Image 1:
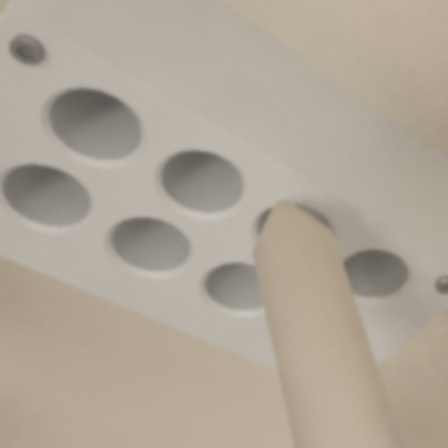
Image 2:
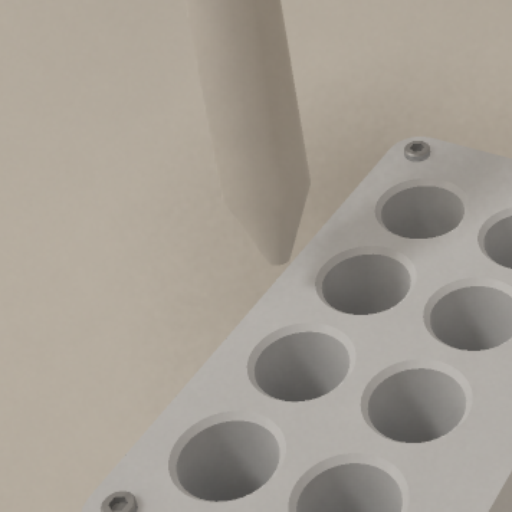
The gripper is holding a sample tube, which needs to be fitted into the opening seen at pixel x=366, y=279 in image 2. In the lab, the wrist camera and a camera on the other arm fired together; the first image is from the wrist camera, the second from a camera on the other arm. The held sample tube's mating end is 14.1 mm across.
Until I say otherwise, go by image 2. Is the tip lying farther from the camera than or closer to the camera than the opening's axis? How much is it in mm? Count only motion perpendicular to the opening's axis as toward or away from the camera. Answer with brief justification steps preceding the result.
Image 2: tip at [279, 260], opening at [366, 279]
Image 1: tip at [283, 207], opening at [294, 235]
Let g be the gap along the axis, d the offset away from image 2's camera, and s the offset to the right in image 2
s ≈ -13.6 mm
In image 2 it looks 4.7 mm out along the axis: 0.75 g + 0.66 d + 0.02 s = 4.7
In image 1 it looks -2.4 mm across the axis (right is positive): 0.99 d + 0.11 s = -2.4
Solving: g = 7.4 mm, d = -0.9 mm
=> closer, 0.9 mm
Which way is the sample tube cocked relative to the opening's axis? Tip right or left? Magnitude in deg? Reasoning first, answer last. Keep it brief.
Tip at [279, 260]
30 mm back along its center line: [248, 87]
If it were straight, that would be at [257, 107]
The difference has a component of 8.3 px left
At about 6.66 px/mm, that's 8.3 / 6.66 = 1.2 mm
Its rear end leans asin(1.2 / 30) = 2° that way, so its tip points right
=> right, 2 degrees
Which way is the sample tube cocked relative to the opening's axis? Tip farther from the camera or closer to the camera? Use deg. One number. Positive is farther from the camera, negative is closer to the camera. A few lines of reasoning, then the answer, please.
If it were straight, the sample tube would be seen about 50° from end-on
It's seen about 63° from end-on
Its rear end leans 63 - 50 = 13° farther from the camera, so its tip points closer to the camera
=> -13
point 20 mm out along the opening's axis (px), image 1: [287, 307]
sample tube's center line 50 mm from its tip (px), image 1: [341, 418]
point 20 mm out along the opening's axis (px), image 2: [356, 184]
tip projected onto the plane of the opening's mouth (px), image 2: [284, 295]
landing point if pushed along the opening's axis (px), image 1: [286, 181]
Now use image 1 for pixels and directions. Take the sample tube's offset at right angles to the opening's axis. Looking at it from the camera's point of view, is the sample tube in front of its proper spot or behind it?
front
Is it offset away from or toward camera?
Toward
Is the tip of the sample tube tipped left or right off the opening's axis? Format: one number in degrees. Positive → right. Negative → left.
-13
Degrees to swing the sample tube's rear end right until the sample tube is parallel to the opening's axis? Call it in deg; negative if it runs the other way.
-13
